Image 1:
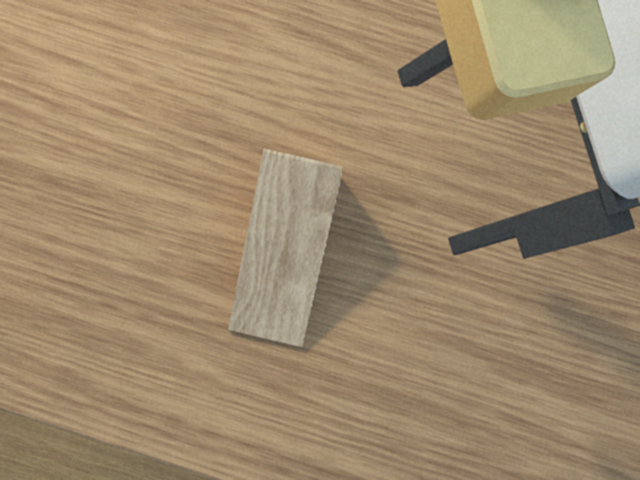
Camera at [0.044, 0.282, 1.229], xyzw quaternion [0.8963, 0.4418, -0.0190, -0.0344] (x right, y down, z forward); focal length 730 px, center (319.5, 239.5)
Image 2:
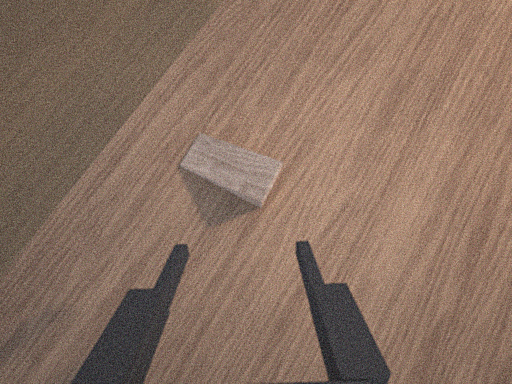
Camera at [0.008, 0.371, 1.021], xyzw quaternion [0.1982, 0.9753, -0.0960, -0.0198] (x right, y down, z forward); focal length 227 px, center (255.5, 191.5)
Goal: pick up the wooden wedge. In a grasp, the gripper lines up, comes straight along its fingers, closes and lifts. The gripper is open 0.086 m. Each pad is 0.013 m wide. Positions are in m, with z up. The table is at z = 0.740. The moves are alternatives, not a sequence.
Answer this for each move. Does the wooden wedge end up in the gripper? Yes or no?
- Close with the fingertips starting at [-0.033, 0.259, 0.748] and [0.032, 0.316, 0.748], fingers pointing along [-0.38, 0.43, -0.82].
Yes
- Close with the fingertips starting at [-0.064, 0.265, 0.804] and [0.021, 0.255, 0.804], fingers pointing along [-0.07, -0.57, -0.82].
No
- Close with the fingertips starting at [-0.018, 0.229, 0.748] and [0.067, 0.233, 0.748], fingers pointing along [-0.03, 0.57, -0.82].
No
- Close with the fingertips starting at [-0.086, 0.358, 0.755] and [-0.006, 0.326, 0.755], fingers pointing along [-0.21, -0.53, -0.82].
No
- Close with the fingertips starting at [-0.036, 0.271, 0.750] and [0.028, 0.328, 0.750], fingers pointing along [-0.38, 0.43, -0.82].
Yes
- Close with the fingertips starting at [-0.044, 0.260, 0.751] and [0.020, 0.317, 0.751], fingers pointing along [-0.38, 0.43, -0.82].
Yes
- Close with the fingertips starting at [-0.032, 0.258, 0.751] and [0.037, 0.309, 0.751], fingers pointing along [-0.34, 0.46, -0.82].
Yes
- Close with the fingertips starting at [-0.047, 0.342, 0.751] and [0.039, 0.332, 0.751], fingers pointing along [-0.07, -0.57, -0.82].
No
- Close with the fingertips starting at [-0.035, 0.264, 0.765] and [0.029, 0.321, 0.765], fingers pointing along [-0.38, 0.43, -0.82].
Yes
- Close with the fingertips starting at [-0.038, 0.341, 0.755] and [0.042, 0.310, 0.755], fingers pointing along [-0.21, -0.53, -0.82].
No
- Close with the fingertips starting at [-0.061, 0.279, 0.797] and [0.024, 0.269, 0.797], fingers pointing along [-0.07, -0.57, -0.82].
No
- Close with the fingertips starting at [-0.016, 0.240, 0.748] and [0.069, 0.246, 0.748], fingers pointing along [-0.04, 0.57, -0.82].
No
